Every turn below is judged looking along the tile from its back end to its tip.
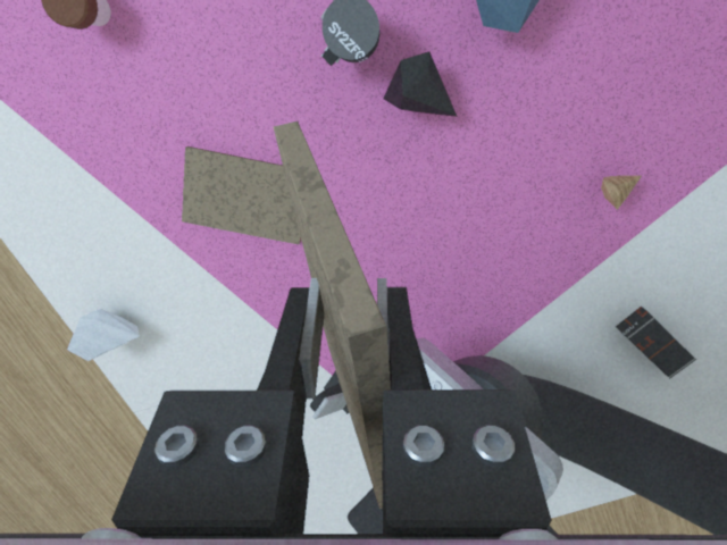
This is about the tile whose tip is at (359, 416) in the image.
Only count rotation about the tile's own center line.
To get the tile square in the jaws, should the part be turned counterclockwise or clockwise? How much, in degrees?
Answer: Clockwise, 18 degrees
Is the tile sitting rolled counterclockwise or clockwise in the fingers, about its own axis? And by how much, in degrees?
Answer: Counterclockwise, 18 degrees
